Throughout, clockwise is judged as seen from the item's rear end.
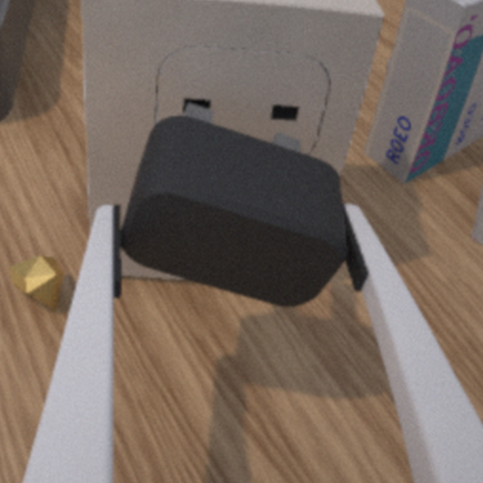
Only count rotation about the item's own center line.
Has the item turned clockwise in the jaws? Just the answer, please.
Yes
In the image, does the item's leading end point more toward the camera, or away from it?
Away
